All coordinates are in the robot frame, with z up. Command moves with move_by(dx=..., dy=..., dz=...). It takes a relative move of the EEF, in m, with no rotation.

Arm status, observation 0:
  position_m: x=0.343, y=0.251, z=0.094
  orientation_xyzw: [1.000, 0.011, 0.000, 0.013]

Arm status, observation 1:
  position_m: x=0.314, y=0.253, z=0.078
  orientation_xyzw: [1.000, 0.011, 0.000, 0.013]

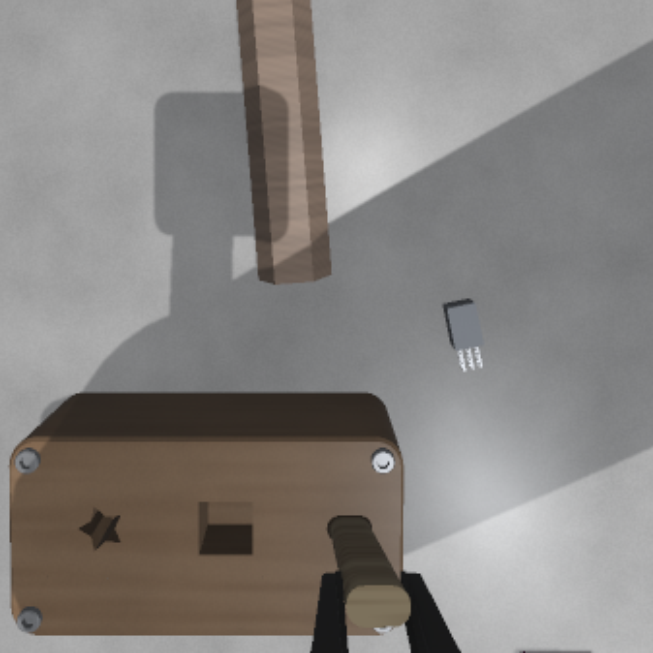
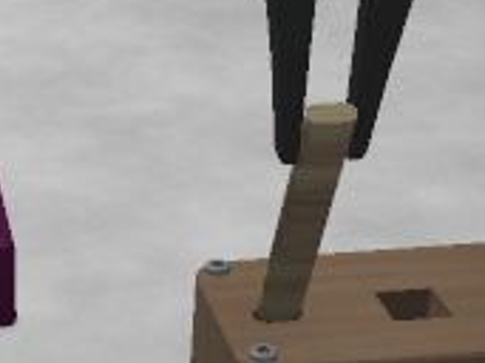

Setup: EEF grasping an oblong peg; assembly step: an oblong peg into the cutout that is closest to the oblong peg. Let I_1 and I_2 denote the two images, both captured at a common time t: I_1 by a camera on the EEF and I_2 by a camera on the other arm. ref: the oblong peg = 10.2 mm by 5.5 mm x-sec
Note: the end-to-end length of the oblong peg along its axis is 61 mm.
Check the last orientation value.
[1.000, 0.011, 0.000, 0.013]
